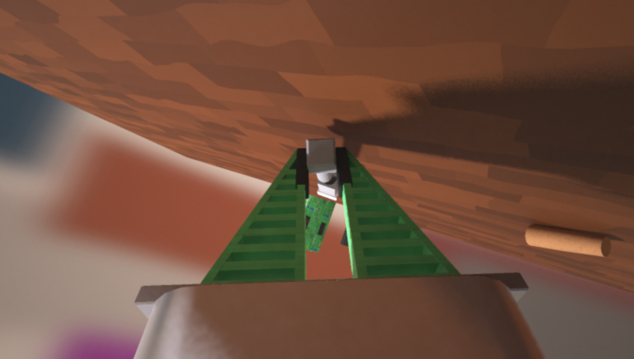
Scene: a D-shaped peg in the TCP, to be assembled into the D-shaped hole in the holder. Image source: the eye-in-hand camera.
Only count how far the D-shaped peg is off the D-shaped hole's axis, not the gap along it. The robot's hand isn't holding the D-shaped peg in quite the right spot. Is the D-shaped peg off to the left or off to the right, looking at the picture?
It's off to the left.
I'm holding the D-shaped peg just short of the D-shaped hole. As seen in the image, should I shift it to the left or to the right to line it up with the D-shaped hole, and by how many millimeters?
To the right, 2.8 mm
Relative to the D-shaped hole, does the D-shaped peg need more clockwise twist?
Yes.
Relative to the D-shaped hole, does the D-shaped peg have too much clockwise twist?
No.
